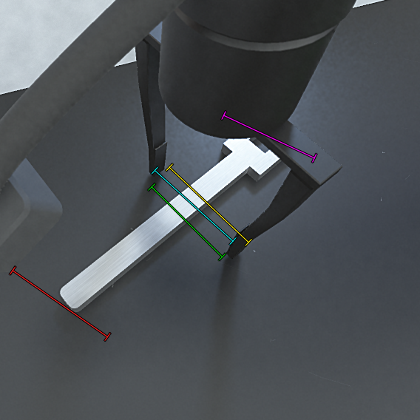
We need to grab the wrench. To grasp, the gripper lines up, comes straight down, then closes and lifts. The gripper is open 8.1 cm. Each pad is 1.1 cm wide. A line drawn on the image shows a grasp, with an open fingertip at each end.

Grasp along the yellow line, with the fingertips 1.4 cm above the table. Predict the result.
The fingers miss it, and close on air.
